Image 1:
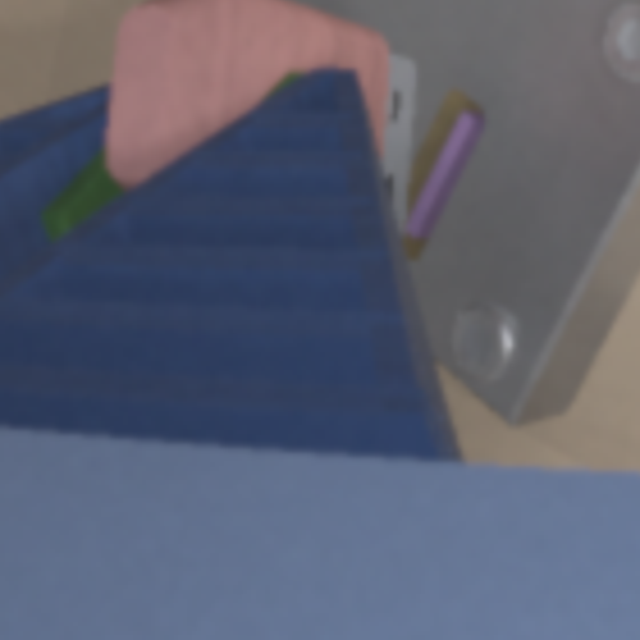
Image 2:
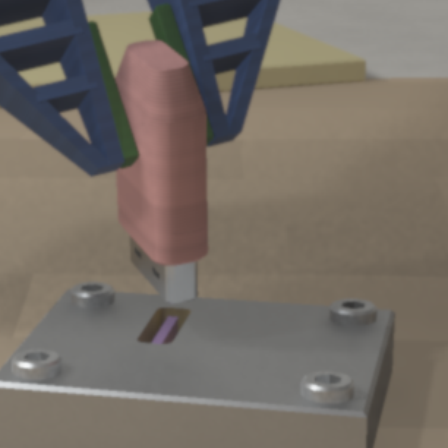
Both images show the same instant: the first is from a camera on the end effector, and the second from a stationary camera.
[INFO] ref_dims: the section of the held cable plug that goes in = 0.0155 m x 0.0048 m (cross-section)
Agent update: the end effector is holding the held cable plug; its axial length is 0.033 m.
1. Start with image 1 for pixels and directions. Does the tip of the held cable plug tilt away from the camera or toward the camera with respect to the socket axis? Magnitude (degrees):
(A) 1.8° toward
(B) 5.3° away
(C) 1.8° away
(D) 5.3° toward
B
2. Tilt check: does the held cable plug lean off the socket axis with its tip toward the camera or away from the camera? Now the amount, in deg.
5.3° away
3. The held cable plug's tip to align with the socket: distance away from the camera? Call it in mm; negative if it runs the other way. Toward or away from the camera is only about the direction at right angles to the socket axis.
1.2
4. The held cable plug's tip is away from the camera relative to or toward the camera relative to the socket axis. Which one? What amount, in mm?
1.2 mm toward
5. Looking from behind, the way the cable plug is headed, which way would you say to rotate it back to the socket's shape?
Clockwise.
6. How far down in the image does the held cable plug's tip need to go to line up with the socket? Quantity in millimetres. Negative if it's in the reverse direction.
2.2
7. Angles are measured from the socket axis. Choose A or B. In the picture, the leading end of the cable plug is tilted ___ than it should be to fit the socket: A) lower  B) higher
A
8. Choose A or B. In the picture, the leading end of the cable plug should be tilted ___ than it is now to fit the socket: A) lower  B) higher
B
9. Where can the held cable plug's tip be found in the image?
(388, 151)
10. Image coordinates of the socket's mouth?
(433, 175)
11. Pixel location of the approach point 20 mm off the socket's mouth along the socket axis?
(285, 183)
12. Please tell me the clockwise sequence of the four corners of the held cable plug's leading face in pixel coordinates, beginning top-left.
(373, 59), (418, 59), (405, 245), (360, 244)
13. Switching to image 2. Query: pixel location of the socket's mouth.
(164, 325)
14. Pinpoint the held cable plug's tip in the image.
(163, 278)
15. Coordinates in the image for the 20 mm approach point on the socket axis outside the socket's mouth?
(165, 189)
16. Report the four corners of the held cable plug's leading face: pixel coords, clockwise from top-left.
(128, 259), (159, 253), (200, 299), (168, 305)
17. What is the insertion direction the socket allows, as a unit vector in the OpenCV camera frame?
[0.03, 0.95, 0.31]
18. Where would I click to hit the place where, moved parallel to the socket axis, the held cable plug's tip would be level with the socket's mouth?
(163, 330)
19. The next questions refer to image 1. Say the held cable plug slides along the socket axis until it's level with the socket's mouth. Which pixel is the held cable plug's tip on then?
(442, 149)
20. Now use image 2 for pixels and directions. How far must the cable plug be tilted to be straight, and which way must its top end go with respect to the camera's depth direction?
9.4 degrees, top end away from the camera
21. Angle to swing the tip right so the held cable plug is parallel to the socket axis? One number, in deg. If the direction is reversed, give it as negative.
-1.7
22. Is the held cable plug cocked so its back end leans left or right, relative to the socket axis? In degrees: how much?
1.7° left
